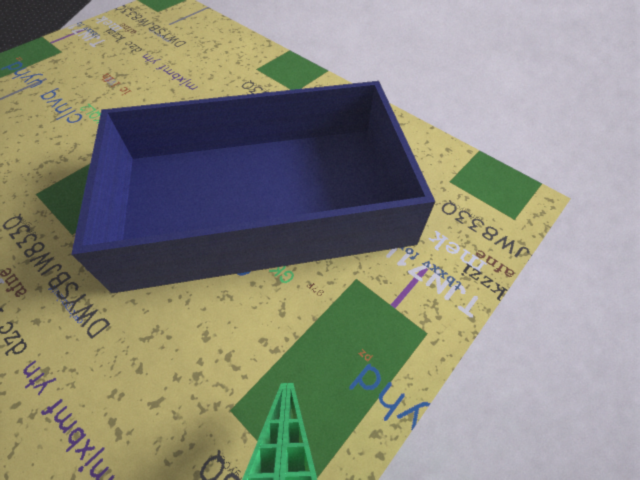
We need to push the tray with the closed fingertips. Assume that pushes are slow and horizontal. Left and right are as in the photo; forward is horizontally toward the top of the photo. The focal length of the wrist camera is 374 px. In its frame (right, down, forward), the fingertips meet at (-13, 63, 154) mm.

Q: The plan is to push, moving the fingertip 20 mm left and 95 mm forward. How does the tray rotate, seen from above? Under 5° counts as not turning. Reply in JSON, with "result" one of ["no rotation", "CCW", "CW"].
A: {"result": "no rotation"}
